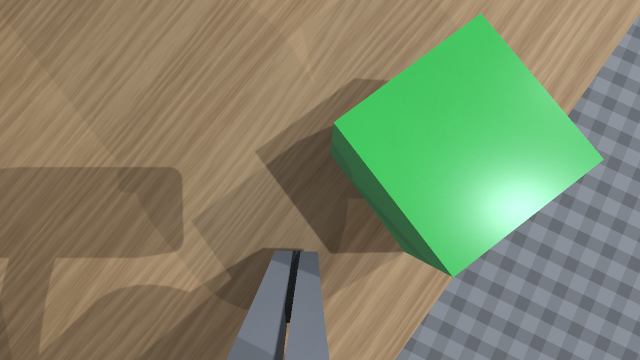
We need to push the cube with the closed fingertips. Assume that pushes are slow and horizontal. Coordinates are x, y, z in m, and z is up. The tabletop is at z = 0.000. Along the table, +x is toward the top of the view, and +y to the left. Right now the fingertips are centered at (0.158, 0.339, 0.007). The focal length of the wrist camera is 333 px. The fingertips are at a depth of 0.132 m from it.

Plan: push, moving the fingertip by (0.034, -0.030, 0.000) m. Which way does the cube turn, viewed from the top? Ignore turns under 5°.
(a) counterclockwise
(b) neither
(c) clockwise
c

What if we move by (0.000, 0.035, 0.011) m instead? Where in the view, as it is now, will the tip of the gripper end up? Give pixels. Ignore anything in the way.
(198, 262)
